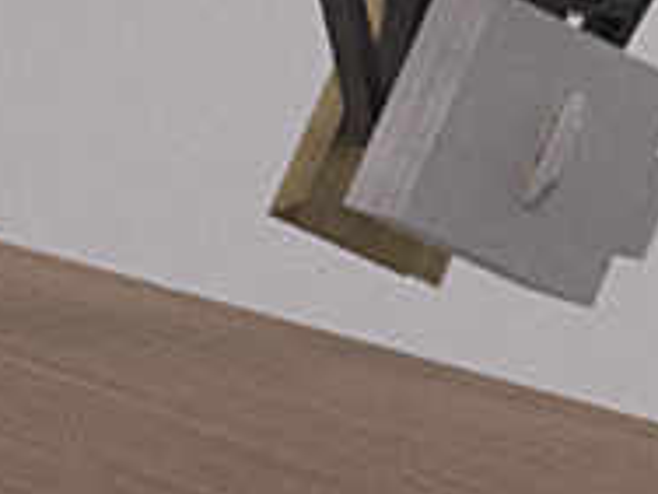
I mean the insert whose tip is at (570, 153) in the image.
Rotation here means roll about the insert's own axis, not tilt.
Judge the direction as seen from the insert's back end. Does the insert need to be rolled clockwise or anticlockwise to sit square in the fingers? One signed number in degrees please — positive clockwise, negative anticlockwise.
+16

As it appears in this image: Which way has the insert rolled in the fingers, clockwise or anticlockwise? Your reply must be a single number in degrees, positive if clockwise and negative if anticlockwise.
+16

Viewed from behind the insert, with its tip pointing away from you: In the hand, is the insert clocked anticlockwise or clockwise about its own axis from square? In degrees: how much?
anticlockwise, 16°

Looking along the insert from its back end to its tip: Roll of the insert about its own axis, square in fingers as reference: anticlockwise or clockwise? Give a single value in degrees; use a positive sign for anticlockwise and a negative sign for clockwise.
+16
